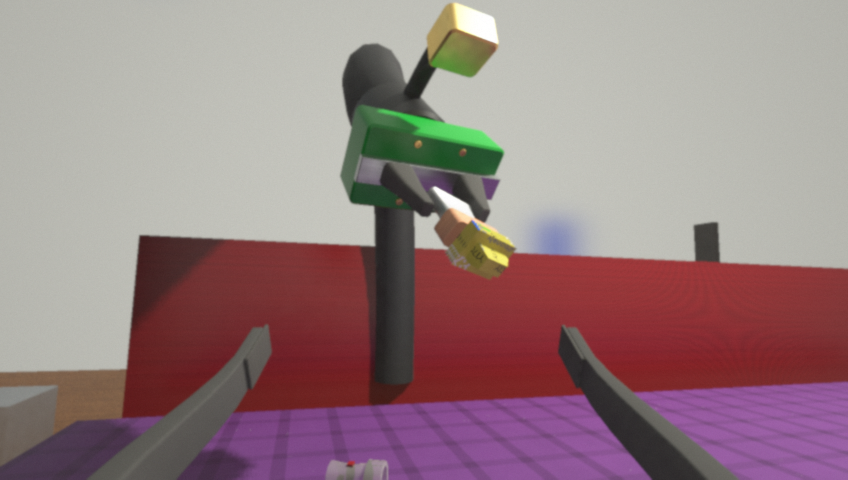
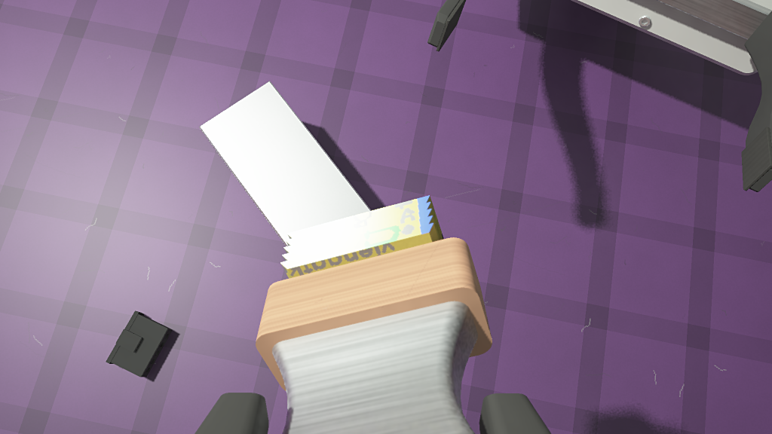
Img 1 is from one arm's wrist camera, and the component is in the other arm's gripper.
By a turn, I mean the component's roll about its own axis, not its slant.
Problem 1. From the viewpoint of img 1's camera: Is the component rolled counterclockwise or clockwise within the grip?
clockwise
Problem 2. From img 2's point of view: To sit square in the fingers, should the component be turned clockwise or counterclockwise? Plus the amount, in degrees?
clockwise, 19°
